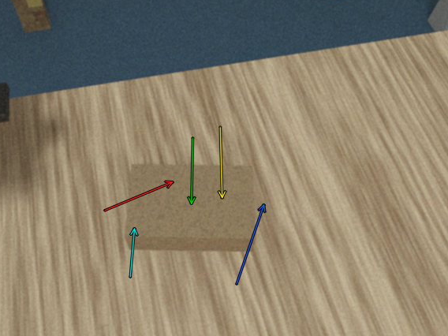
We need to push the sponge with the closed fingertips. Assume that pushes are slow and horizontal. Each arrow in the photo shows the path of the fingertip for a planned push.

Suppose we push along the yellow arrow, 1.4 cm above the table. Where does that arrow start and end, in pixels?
From (220, 127) to (222, 197)

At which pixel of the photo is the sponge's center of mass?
(191, 207)

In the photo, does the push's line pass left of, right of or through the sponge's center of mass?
Right of it

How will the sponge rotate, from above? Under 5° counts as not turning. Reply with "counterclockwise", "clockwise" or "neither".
clockwise
